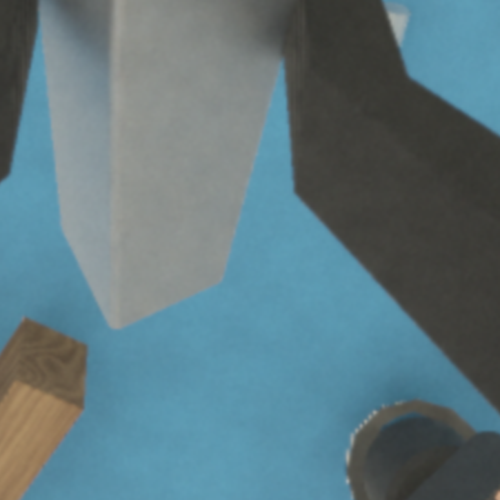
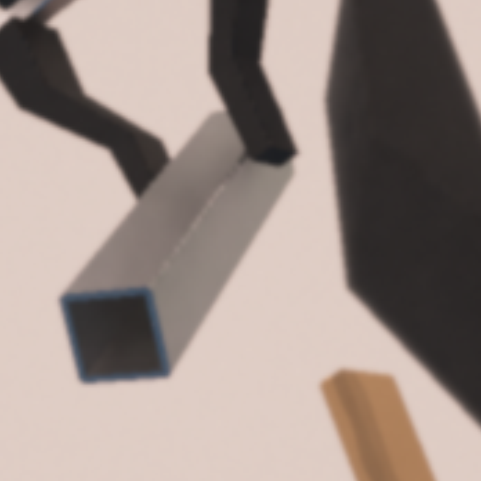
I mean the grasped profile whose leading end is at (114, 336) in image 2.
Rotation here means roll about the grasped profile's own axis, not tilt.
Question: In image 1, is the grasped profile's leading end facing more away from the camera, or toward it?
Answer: Away
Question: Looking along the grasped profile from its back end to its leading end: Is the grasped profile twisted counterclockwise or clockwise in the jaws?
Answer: Counterclockwise
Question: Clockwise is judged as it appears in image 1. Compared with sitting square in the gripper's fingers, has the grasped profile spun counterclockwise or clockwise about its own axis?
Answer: Counterclockwise
